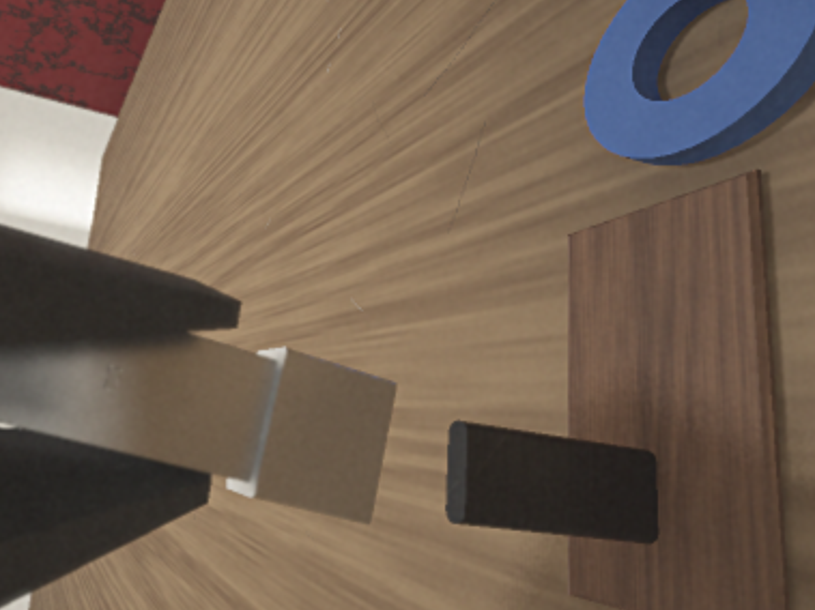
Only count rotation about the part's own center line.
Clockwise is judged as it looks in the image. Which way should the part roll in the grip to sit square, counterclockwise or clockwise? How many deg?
clockwise, 22°

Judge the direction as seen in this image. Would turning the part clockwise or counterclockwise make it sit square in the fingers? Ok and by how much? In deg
clockwise, 22°

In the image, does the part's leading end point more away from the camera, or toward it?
away

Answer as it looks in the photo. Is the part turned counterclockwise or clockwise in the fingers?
counterclockwise
